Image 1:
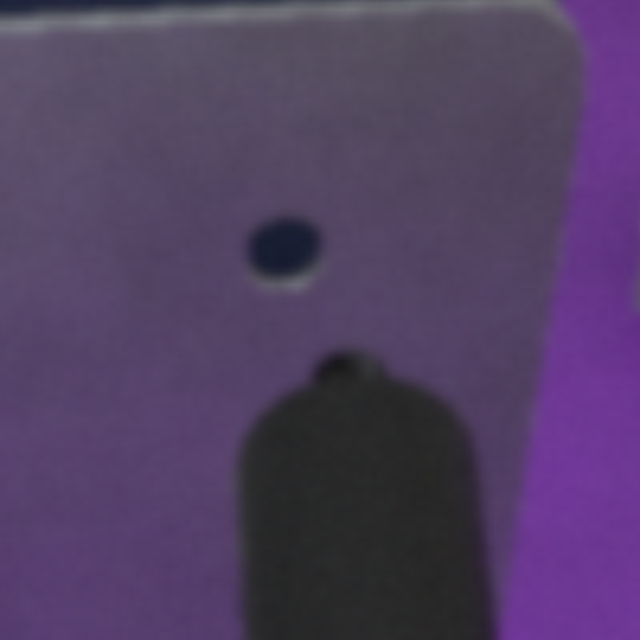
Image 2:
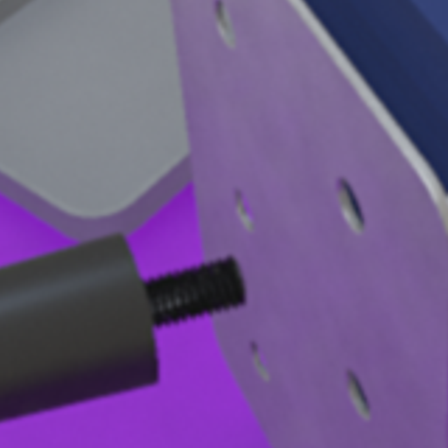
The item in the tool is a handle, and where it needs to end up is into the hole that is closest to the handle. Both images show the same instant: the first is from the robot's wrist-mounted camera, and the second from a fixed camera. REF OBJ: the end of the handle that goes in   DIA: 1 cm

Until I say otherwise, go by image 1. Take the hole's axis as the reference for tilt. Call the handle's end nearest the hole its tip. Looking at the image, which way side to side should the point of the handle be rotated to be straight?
Left
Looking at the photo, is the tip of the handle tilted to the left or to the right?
To the right.
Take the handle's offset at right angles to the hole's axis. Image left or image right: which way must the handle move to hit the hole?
Image left
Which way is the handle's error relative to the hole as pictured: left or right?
Right
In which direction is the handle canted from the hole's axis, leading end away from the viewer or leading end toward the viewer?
Away
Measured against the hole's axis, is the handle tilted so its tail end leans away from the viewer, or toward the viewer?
Toward
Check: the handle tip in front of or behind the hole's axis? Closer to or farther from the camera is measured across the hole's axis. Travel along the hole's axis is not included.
Behind
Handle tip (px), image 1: (348, 380)
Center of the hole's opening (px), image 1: (284, 253)
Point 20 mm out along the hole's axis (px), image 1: (301, 343)
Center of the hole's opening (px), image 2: (350, 205)
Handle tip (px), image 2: (238, 280)
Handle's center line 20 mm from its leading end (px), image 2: (132, 308)
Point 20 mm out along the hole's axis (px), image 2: (253, 243)
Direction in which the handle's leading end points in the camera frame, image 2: [0.94, -0.21, 0.26]
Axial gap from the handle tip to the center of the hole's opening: 25.4 mm
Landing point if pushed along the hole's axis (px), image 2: (363, 231)
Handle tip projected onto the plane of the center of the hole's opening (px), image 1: (323, 262)
